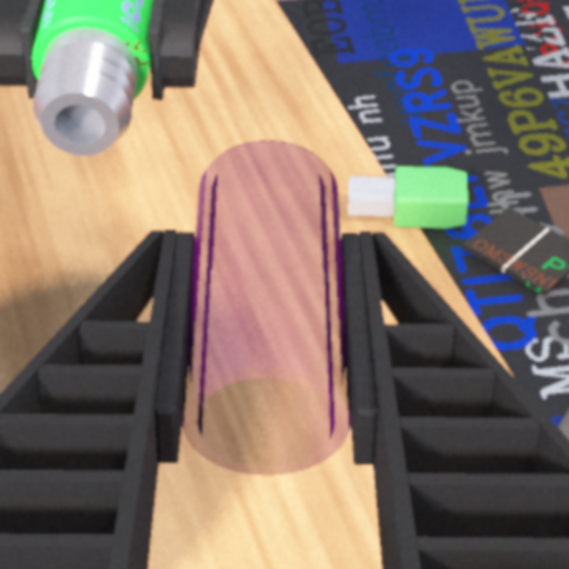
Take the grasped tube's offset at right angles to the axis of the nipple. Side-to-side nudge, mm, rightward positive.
-27 mm
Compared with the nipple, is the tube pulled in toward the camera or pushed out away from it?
Pulled in
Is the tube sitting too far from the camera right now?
No
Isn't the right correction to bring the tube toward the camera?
No
